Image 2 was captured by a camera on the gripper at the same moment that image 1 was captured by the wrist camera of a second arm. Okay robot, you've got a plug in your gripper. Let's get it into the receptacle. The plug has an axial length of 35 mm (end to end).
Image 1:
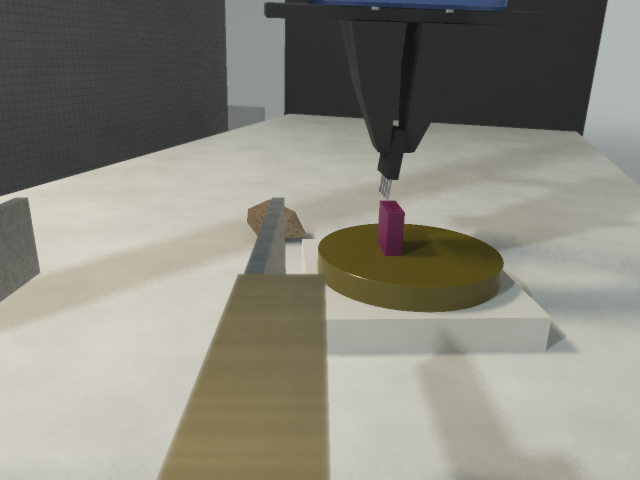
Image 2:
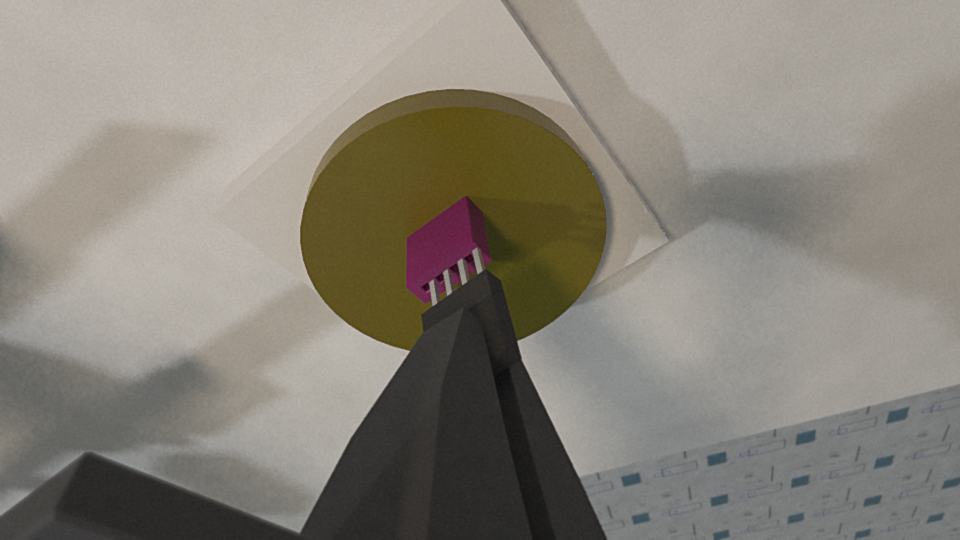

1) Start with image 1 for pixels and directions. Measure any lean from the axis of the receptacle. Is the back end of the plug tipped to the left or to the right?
right

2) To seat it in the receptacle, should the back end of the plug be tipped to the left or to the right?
left

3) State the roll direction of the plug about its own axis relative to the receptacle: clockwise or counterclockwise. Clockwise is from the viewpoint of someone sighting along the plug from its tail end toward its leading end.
Counterclockwise

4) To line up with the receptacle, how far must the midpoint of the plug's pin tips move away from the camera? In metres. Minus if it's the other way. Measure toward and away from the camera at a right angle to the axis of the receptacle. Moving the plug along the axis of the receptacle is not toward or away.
-0.004

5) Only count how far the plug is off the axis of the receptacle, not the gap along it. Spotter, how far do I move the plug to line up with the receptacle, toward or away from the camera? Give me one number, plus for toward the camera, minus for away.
+4 mm

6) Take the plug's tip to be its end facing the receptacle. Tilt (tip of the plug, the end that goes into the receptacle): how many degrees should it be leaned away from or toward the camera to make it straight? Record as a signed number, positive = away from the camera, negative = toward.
2°

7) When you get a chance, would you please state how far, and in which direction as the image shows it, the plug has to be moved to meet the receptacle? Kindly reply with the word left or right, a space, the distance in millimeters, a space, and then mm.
right 5 mm

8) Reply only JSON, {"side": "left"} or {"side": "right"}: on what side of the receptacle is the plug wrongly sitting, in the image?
{"side": "left"}
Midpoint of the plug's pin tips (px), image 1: (383, 195)
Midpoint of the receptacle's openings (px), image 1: (391, 206)
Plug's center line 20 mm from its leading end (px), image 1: (390, 157)
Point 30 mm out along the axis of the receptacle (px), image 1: (396, 148)
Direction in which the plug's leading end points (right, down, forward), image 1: [-0.15, 0.94, 0.31]
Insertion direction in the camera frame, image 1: [-0.03, 0.94, 0.33]
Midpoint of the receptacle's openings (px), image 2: (448, 273)
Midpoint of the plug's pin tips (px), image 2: (454, 266)
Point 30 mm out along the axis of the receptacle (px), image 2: (454, 354)
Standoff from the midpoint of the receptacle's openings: 0.005 m
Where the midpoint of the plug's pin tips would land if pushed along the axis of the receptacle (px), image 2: (453, 255)
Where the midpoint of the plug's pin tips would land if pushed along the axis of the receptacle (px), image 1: (382, 203)

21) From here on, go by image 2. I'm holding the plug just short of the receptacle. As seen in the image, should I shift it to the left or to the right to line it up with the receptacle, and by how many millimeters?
To the left, 2 mm
